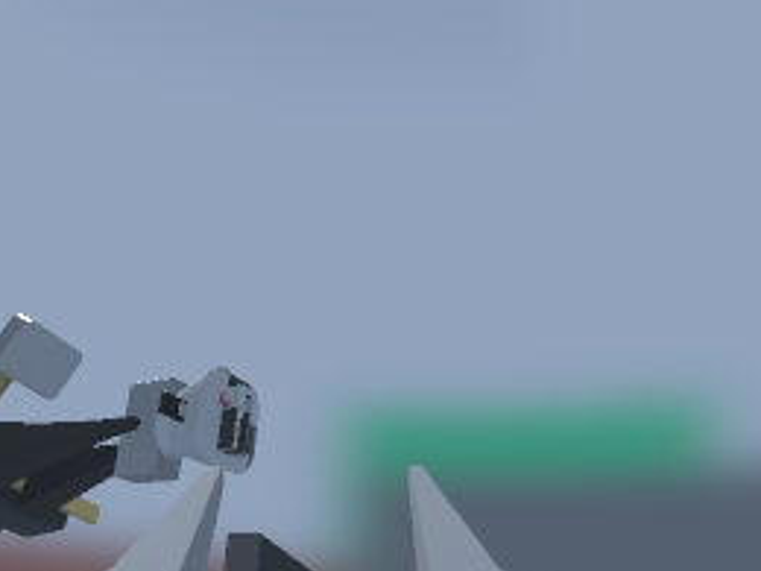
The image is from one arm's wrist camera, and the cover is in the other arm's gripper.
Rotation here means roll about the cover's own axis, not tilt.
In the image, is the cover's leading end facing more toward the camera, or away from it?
Toward
